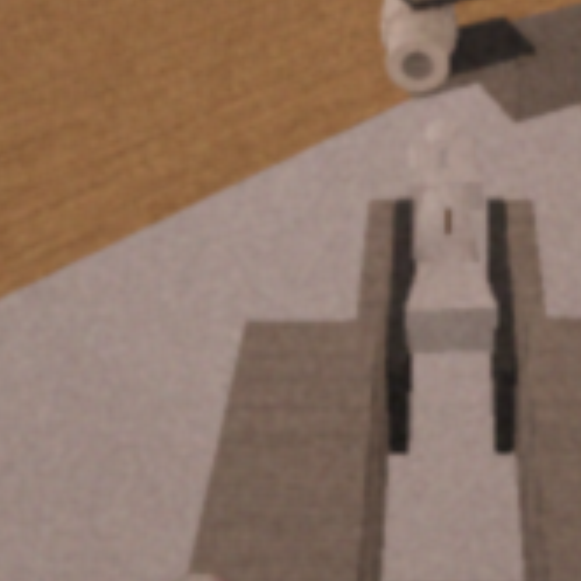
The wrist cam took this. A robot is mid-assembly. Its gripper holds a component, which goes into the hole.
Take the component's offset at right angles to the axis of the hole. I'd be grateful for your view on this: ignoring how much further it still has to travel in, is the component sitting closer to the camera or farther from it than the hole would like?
farther

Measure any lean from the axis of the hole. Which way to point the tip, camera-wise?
Toward the camera.

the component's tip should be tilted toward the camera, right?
yes

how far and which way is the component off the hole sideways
4.6 mm right

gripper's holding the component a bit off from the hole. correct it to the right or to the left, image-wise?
to the left

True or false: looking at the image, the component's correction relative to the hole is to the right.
False
